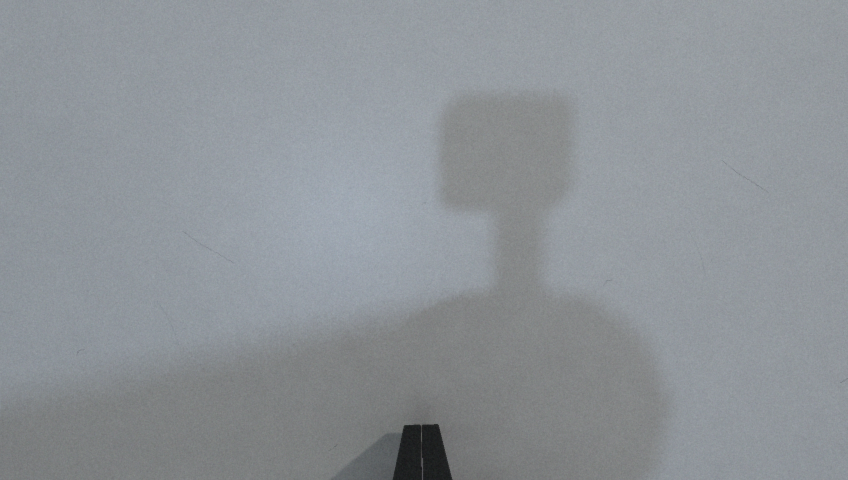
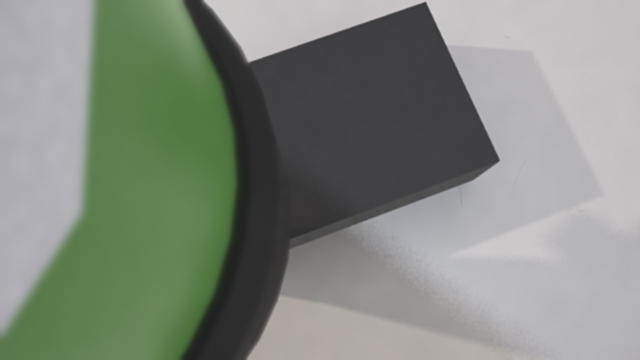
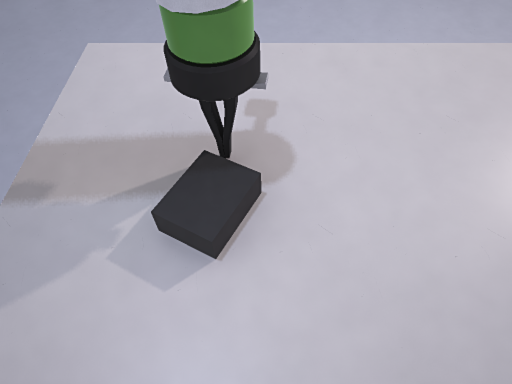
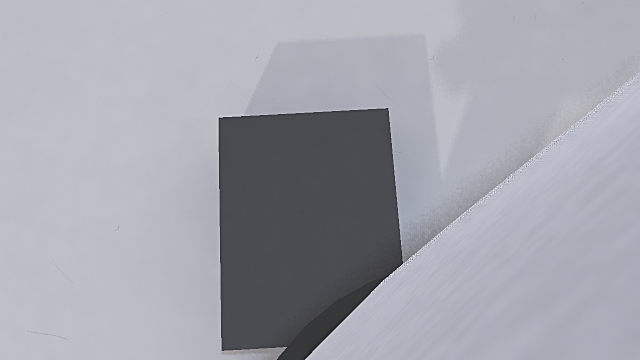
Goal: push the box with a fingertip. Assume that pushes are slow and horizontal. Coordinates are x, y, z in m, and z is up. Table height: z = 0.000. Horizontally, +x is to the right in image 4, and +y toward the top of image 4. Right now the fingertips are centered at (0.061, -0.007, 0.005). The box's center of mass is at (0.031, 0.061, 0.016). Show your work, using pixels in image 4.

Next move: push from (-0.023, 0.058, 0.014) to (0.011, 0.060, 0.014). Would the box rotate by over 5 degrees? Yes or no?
Center of mass: (310, 230)
Path: (174, 239) to (258, 234)
The line of the push goes through the center of mass.
That leaves almost no lever to turn it.
Answer: No
